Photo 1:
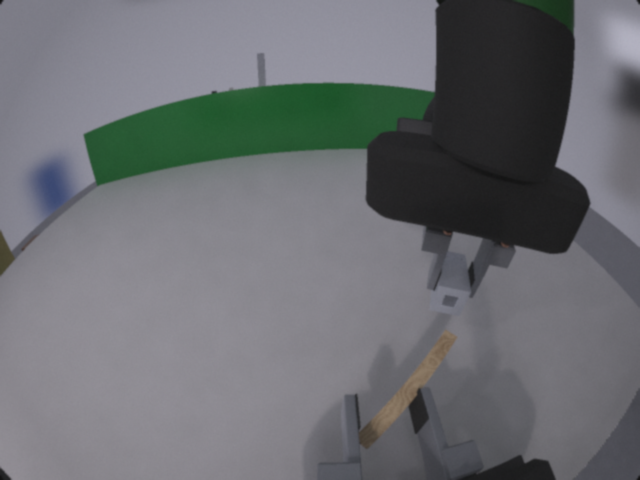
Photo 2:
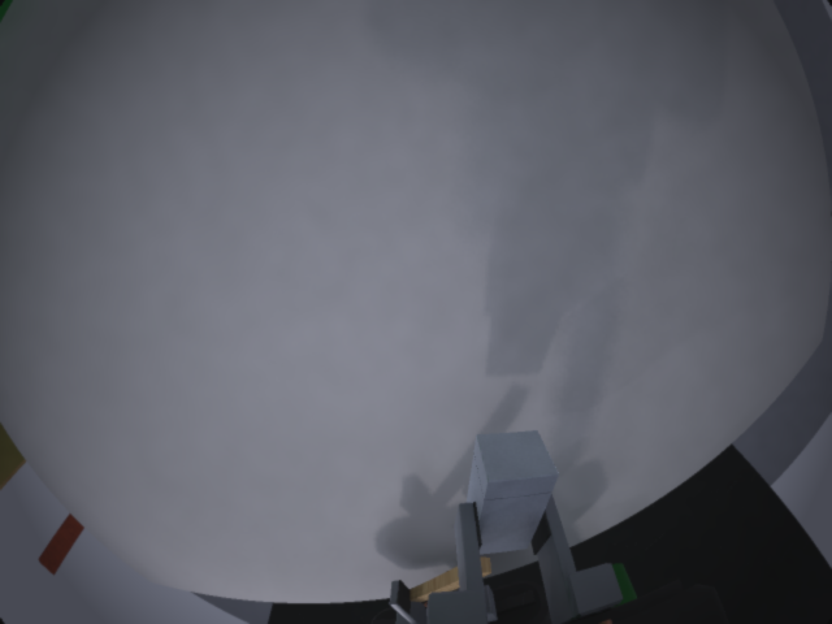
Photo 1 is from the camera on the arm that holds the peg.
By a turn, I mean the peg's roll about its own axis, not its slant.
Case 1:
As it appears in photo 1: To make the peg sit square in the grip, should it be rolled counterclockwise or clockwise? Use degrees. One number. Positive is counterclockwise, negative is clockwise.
-9.6
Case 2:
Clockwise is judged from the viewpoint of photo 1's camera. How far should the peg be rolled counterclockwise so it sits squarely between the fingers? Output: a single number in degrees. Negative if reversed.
-9.6
